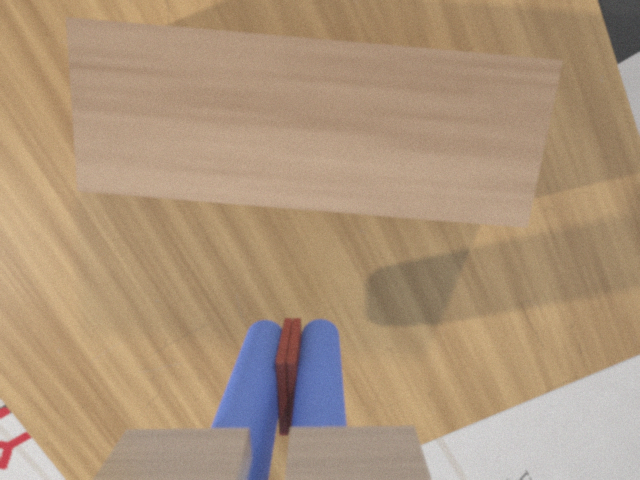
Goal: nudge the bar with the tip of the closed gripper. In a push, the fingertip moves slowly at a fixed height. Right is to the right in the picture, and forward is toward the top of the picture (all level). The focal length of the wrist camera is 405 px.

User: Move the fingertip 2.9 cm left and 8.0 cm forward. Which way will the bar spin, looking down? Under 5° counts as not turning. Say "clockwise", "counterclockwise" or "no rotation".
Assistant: clockwise

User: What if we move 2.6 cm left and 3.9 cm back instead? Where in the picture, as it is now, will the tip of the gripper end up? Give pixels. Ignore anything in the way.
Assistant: (217, 454)

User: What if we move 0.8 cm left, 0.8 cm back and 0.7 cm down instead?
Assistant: (273, 360)

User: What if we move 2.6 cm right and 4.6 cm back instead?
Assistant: (374, 473)
